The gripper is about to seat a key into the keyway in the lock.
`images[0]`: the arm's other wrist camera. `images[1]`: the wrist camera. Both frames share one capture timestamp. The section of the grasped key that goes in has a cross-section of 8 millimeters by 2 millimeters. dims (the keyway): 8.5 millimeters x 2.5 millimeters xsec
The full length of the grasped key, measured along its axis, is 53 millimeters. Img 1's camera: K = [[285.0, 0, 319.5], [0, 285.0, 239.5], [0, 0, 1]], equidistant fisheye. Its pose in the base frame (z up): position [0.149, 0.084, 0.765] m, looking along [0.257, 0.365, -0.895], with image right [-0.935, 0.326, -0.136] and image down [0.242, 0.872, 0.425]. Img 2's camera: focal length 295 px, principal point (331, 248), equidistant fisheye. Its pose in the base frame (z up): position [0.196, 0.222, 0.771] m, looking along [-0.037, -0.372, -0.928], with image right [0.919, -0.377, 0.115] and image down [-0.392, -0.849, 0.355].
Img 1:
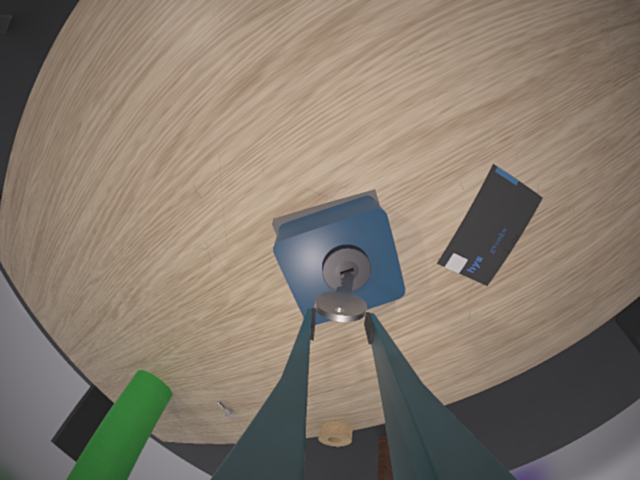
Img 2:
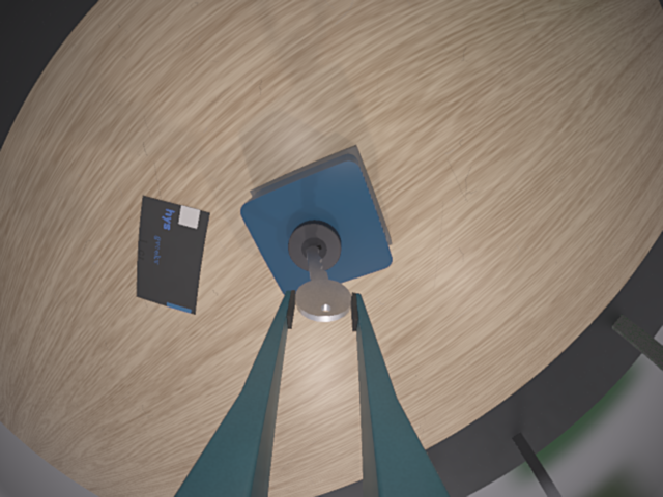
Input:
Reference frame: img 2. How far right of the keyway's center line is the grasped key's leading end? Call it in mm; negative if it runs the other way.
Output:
-1
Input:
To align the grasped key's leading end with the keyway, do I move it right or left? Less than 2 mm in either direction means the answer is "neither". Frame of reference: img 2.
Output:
neither
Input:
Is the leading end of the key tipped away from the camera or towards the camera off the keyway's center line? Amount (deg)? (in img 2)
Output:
towards, 5°
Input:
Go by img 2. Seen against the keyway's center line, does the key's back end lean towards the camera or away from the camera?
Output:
away
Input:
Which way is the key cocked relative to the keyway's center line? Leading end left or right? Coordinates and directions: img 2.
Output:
left
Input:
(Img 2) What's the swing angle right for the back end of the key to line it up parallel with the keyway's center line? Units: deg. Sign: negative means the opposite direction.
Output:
-13
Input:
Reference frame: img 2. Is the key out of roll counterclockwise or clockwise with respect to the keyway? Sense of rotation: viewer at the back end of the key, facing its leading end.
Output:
clockwise
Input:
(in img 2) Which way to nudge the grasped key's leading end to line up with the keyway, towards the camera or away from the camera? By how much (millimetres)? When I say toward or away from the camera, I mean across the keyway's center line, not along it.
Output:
away, 1 mm
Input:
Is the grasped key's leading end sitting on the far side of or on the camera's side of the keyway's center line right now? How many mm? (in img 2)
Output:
camera's side, 1 mm
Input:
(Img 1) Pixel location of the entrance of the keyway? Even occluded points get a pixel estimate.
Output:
(347, 271)
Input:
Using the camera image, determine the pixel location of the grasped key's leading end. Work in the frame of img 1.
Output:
(347, 273)
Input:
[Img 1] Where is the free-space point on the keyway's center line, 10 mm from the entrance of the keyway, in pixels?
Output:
(349, 280)
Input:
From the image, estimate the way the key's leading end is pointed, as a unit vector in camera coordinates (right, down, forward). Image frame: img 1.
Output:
[0.17, -0.24, 0.96]
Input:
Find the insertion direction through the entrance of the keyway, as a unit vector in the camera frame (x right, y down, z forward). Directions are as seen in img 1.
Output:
[-0.03, -0.38, 0.93]
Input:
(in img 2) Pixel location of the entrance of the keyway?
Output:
(314, 249)
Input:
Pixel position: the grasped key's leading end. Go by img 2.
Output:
(313, 247)
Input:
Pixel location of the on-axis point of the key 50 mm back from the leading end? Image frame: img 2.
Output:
(326, 313)
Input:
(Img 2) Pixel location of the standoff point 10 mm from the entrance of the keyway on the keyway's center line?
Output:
(312, 257)
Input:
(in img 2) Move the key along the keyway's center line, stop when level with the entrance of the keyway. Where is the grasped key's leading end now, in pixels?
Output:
(313, 247)
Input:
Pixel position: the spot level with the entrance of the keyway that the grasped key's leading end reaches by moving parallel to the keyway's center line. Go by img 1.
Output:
(347, 273)
